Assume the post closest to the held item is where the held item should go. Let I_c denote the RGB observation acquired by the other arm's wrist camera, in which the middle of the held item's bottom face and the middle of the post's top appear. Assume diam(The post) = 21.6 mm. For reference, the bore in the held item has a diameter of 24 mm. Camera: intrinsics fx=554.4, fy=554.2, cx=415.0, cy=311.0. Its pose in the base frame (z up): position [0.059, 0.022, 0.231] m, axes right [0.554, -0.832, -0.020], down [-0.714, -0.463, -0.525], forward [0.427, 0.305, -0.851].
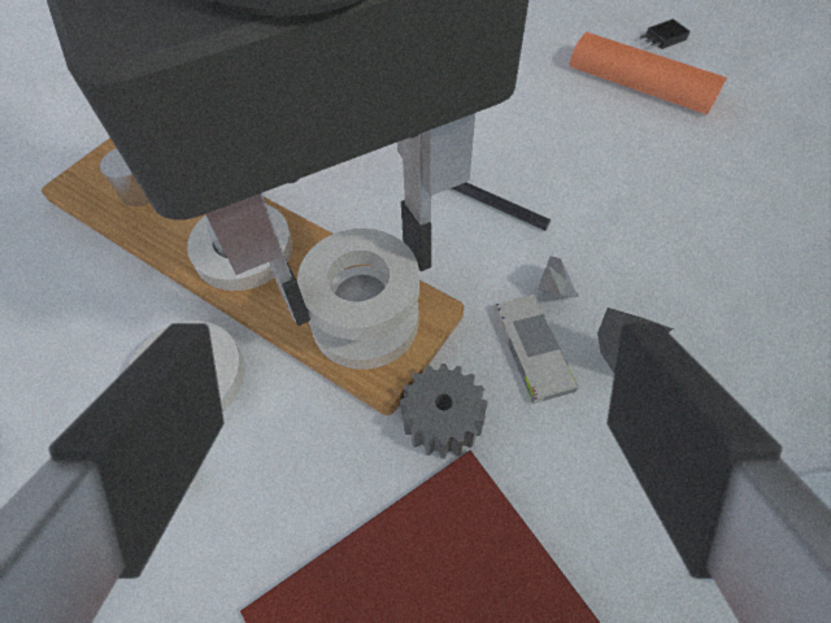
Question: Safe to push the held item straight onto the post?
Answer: Yes. It's lined up and straight, so slide it straight on.
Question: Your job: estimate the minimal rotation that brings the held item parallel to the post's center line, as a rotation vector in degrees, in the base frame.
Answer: [0, 0, 0]
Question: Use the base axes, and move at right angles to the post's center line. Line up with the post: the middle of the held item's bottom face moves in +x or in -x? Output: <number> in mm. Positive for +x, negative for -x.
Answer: 0.2
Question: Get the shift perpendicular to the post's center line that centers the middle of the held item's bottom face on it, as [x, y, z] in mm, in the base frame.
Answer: [0.2, 0.9, 0.0]
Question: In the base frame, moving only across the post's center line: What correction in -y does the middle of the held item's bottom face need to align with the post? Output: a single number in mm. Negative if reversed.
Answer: -0.9
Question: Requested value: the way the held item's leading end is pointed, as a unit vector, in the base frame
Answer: [0.00, 0.00, -1.00]
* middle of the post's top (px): (360, 296)
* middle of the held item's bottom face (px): (360, 288)
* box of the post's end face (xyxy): [334, 274, 387, 319]
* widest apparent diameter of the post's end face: 53 px
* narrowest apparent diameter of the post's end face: 44 px
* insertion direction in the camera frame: [0.02, 0.52, 0.85]
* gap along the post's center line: 6.4 mm
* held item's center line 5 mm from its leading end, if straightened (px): (359, 281)
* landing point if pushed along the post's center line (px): (362, 297)
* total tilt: 0 deg
